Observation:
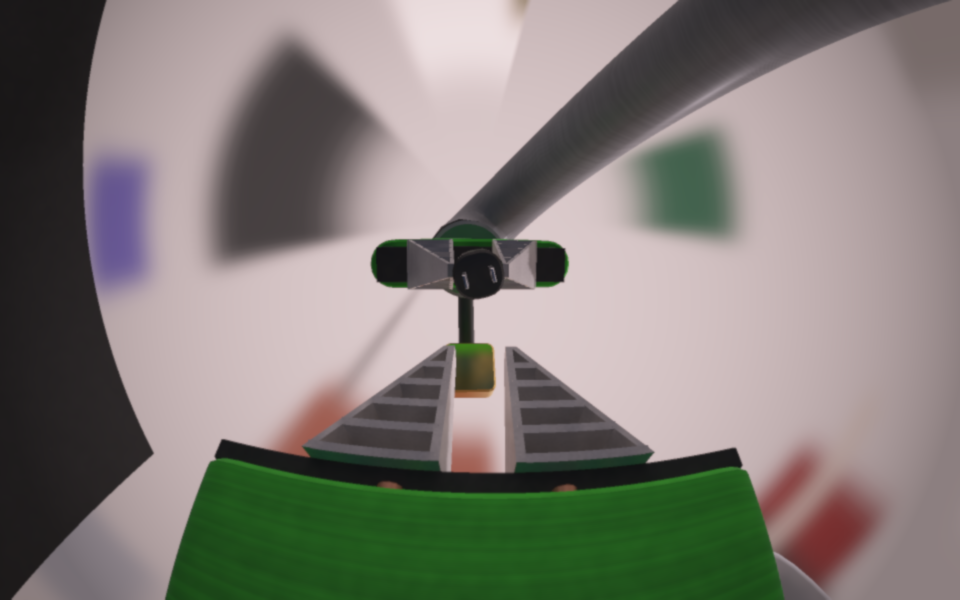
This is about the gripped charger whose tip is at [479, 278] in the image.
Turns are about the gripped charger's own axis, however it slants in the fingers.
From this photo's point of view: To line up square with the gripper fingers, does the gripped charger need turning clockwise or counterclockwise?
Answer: clockwise
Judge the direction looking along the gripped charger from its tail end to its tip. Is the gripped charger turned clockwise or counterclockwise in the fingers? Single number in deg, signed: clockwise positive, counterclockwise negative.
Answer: 14
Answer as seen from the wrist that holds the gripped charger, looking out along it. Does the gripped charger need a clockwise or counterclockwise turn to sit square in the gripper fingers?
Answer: counterclockwise
